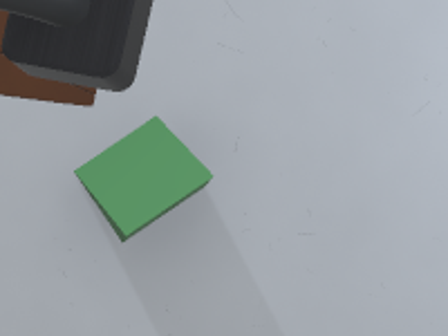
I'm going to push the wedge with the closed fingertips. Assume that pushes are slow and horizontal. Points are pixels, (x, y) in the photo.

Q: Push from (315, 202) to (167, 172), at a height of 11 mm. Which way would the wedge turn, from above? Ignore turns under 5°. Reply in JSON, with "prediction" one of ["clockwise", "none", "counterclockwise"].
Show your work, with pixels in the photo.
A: In the photo, it goes mostly left.
The center of mass is at (148, 186).
The push's line passes above the center of mass.
Pushing left, above the center of mass, turns it counterclockwise.
Answer: {"prediction": "counterclockwise"}
